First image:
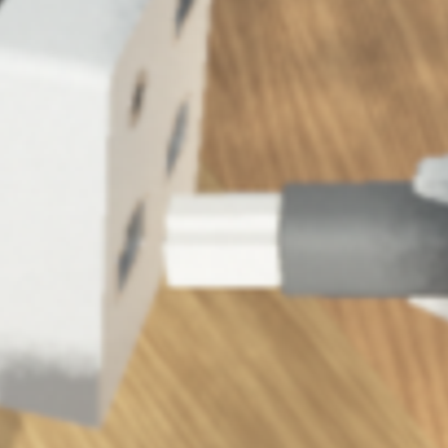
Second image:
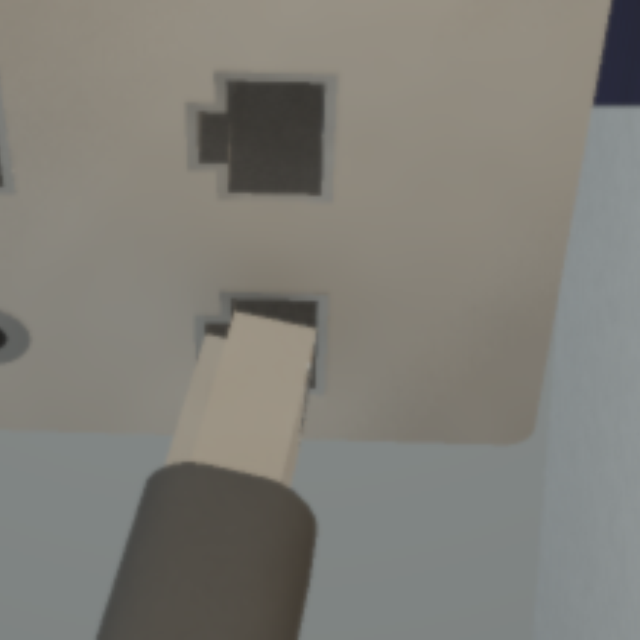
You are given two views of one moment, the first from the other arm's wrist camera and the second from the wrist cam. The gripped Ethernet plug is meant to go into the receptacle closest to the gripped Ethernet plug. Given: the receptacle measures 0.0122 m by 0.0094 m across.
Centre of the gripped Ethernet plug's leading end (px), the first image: (172,239)
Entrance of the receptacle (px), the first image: (130,249)
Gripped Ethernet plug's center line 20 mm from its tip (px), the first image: (320,239)
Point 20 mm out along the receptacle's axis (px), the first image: (277,280)
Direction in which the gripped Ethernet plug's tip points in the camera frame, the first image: [-0.97, 0.00, 0.24]
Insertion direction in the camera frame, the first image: [-0.96, -0.20, 0.21]
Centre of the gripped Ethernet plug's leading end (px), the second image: (270,367)
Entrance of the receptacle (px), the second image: (273,344)
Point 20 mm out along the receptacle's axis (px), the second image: (266,573)
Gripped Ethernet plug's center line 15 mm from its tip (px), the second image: (229,528)
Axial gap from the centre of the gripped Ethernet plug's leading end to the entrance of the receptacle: 4.8 mm
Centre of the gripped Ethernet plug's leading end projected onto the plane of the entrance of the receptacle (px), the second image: (272,317)
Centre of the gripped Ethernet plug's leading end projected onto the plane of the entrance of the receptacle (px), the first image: (138,231)
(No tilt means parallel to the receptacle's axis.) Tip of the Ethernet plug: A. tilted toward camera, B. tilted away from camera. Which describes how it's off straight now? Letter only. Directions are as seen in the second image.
B
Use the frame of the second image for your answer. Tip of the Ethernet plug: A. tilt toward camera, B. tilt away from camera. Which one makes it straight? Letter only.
A
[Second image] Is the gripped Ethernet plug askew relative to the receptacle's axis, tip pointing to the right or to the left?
Right
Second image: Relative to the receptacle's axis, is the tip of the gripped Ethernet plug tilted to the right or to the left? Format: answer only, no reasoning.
Right
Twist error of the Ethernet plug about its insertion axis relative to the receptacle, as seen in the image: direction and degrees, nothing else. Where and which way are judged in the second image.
clockwise 3°
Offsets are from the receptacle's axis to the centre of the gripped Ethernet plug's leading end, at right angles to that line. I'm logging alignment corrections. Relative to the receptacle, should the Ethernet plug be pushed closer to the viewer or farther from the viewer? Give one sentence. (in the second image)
It should be pushed farther from the viewer.
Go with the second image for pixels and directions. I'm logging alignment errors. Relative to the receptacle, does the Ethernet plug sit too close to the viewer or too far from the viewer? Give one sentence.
It sits too close to the viewer.
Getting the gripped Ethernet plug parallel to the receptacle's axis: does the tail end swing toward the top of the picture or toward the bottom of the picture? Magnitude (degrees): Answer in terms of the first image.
11° down
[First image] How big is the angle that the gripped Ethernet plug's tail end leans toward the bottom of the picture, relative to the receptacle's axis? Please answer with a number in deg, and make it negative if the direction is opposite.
-11
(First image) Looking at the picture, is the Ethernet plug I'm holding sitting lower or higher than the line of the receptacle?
higher
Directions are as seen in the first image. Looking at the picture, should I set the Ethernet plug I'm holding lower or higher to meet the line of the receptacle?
lower
